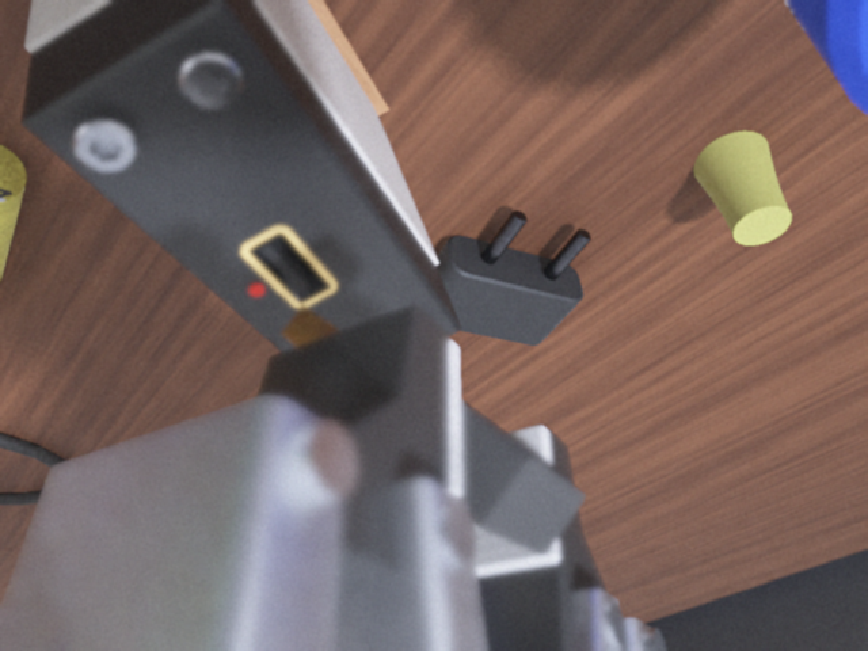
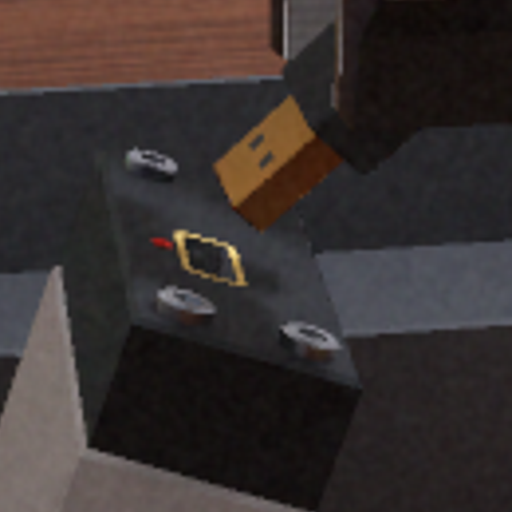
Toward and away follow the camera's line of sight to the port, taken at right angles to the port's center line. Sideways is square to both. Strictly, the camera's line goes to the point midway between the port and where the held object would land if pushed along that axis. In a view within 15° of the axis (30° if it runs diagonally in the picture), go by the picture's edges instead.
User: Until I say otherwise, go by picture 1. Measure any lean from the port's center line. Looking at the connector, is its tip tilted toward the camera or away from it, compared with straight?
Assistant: away

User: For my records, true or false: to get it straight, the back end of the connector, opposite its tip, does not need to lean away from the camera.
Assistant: False

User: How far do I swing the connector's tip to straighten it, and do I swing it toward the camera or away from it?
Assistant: 11°, toward the camera

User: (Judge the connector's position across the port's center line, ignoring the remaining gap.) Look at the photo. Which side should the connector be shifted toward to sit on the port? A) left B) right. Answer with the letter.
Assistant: A

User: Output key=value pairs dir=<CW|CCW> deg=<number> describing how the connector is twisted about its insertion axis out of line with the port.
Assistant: dir=CCW deg=8

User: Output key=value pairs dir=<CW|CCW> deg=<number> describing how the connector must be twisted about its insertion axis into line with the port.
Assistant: dir=CW deg=8

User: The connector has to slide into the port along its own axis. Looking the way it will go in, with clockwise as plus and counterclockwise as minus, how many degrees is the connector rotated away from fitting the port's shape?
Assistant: -8°

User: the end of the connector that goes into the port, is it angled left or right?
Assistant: left

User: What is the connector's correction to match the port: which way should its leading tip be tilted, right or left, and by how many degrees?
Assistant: Right, 26 degrees

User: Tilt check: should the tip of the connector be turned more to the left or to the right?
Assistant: right

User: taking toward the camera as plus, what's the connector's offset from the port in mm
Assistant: -4.6 mm

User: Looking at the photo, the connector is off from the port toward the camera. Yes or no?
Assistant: No
